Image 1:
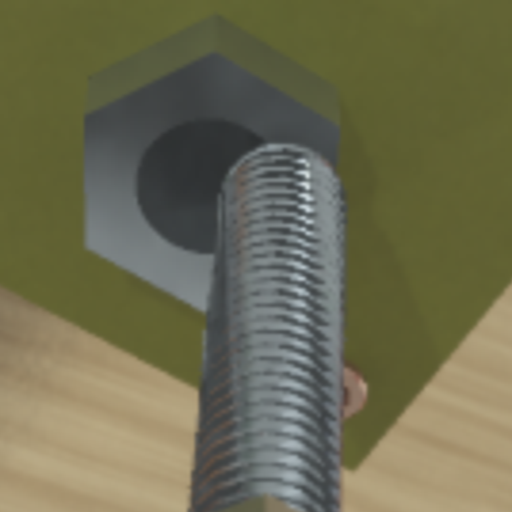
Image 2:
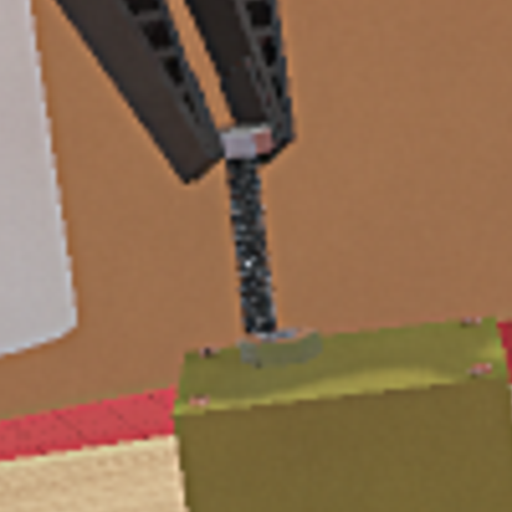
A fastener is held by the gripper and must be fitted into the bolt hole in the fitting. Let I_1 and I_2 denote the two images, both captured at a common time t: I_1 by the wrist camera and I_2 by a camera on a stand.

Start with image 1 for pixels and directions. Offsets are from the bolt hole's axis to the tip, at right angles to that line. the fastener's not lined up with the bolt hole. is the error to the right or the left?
to the right
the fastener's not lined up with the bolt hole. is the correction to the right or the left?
to the left
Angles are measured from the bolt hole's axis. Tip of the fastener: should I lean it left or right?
Left.
